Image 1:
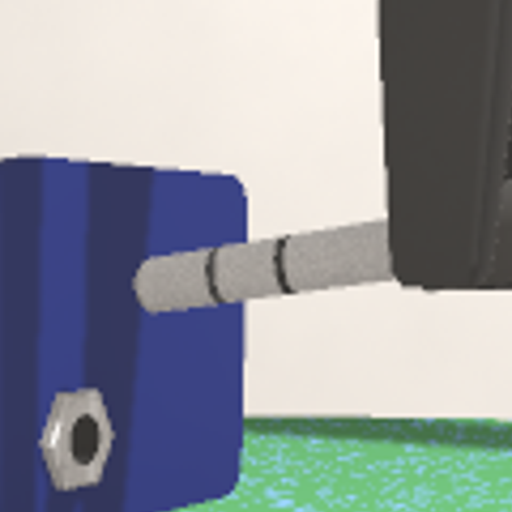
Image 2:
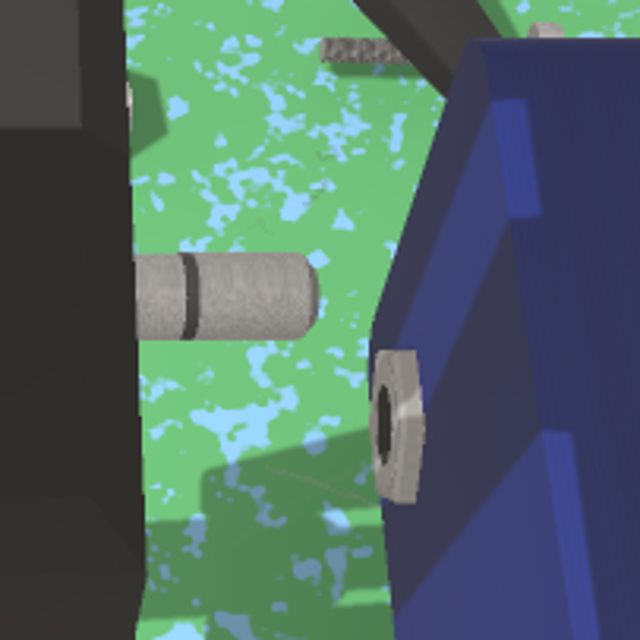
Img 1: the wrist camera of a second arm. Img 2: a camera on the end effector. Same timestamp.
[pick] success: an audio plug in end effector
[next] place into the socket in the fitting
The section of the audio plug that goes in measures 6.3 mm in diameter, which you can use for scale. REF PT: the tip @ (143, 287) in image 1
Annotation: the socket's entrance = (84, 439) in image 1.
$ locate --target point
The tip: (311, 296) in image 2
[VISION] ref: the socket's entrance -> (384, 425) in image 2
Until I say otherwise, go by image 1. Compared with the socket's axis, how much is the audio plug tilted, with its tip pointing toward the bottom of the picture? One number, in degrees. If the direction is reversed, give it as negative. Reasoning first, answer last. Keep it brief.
Tip at (143, 287)
20 mm back along its center line: (319, 260)
If it were straight, that would be at (314, 279)
The difference has a component of 20.5 px toward the top of the picture
At about 9.52 px/mm, that's 20.5 / 9.52 = 2.2 mm
Its back end leans asin(2.2 / 20) = 6° that way, so its tip points toward the bottom of the picture
Answer: 6
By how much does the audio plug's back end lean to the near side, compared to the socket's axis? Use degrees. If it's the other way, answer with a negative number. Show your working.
If it were straight, the audio plug would be seen about 59° from end-on
It's seen about 63° from end-on
Its back end leans 63 - 59 = 4° to the far side, so its tip points to the near side
Answer: -4
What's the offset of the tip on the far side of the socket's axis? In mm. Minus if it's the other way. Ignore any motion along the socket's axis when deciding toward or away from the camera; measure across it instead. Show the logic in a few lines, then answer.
Image 1: tip at (143, 287), socket at (84, 439)
Image 2: tip at (311, 296), socket at (384, 425)
Let g be the gap along the axis, d the offset away from image 1's camera, and s the offset downward in image 1
s ≈ -18.9 mm
In image 1 it looks 5.2 mm out along the axis: 0.84 g + 0.55 d + 0.04 s = 5.2
In image 2 it looks -9.4 mm across the axis (down is positive): 0.92 d + 0.4 s = -9.4
Solving: g = 8.4 mm, d = -2.0 mm
Answer: -2.0
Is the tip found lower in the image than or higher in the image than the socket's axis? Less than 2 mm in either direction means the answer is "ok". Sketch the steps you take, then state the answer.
Tip at (143, 287), socket at (84, 439)
Gap along the axis ≈ 8.5 mm
Pushed straight in, it lands at (82, 289)
Its miss has a component of 150.2 px toward the top of the picture
Scale that way ≈ 7.97 px/mm
Offset = 150.2 / 7.97 = 18.8 mm
Answer: higher
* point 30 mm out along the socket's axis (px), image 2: (13, 425)
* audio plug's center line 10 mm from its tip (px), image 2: (176, 296)
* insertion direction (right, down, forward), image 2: [1.00, 0.00, 0.00]
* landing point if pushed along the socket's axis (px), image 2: (427, 296)
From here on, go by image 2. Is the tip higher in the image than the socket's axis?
yes
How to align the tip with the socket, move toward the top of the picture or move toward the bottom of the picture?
down
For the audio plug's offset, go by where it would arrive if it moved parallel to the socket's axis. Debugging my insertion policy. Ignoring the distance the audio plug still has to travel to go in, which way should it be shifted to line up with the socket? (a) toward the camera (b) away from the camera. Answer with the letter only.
b
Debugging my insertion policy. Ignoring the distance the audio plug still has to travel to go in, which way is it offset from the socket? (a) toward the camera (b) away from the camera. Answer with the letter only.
a
